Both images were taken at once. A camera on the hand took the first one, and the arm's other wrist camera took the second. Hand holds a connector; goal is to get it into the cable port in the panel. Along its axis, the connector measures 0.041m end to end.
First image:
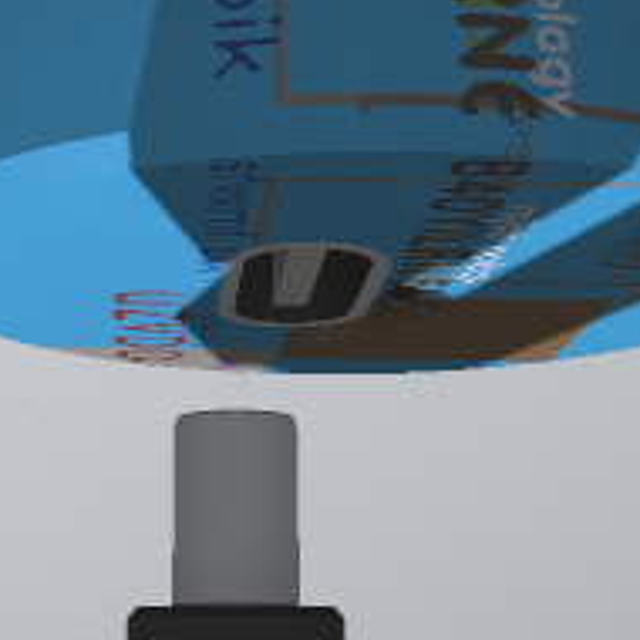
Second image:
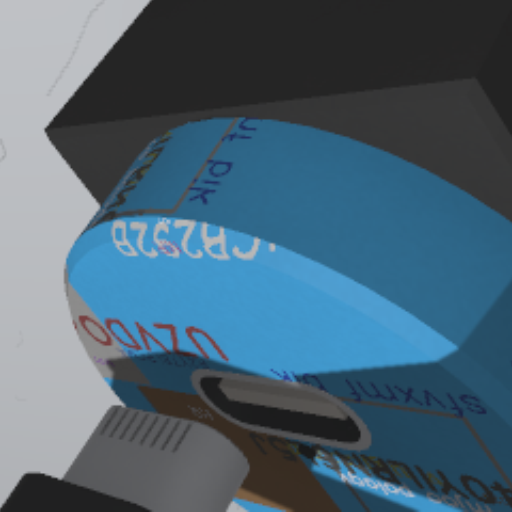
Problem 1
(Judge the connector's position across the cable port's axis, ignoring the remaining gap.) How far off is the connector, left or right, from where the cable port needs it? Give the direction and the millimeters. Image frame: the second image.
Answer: 7 mm left

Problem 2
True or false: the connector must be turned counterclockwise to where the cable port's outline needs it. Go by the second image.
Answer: False

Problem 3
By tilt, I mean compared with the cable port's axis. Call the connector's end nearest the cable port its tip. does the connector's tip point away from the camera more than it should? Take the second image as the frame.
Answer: no

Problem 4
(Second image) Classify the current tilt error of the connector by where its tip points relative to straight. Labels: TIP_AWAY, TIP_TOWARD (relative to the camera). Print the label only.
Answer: TIP_TOWARD

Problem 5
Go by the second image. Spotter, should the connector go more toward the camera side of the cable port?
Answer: Yes

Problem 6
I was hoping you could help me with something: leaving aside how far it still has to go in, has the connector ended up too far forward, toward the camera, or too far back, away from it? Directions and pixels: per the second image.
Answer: back

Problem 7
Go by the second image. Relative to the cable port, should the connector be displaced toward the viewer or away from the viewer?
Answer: Toward the viewer
